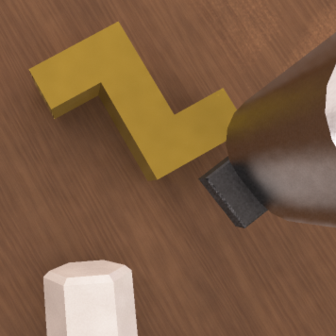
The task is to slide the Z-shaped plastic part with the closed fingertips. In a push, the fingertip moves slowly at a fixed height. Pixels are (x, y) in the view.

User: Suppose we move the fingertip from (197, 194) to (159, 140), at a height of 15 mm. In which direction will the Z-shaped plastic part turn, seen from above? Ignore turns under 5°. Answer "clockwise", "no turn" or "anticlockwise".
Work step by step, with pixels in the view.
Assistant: In the view, it goes mostly up.
The center of mass is at (133, 104).
The push's line passes through the center of mass.
Pushing up, through the center of mass, slides it with almost no turn.
Answer: no turn
